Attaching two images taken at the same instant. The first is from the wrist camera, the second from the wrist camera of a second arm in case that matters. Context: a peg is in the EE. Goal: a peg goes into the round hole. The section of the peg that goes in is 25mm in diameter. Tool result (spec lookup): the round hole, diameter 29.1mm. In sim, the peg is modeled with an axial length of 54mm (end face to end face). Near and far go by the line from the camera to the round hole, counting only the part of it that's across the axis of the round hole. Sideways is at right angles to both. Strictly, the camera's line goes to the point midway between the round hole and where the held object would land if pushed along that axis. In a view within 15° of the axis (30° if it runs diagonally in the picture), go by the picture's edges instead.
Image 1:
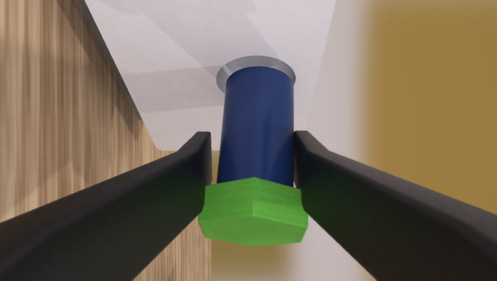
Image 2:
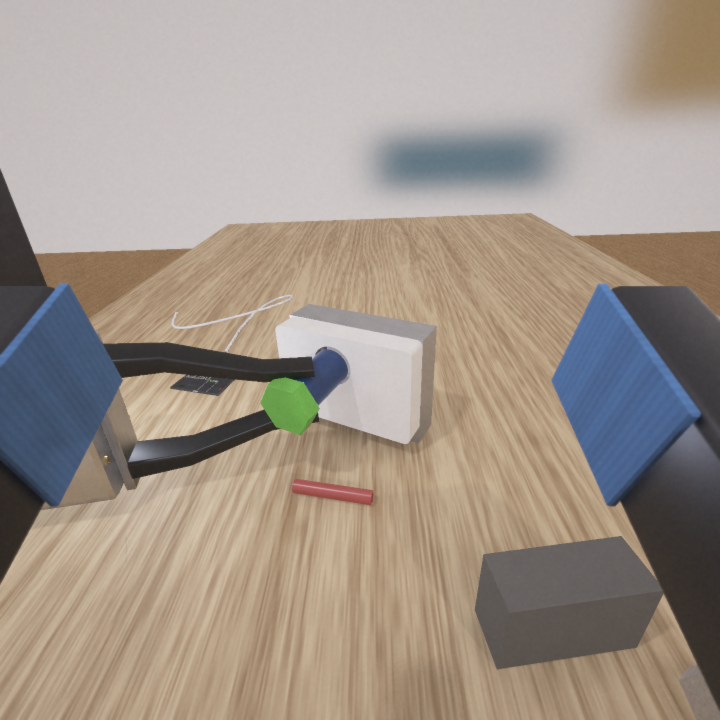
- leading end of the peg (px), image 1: (259, 87)
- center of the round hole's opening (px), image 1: (255, 80)
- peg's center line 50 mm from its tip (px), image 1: (253, 220)
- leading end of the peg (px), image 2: (331, 365)
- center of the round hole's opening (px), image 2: (332, 365)
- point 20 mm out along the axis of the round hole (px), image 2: (315, 379)
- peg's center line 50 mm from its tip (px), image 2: (287, 407)
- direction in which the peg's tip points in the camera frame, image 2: [0.49, -0.48, 0.73]
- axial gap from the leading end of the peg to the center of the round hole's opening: 2.0 mm
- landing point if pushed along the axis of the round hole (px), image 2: (333, 364)
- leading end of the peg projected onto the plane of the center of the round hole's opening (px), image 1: (259, 82)
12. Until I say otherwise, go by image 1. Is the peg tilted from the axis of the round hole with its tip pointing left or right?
right
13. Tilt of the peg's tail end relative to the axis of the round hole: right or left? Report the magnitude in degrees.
left, 3°
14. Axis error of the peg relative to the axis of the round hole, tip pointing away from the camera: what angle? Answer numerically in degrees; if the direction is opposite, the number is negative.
0
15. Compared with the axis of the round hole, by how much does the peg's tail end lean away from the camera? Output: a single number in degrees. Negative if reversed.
0
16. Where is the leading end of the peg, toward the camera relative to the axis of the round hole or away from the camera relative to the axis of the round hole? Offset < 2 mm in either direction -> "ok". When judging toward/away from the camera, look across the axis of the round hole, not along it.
ok
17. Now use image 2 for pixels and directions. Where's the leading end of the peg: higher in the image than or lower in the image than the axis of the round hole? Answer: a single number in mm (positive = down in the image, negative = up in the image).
-0.1
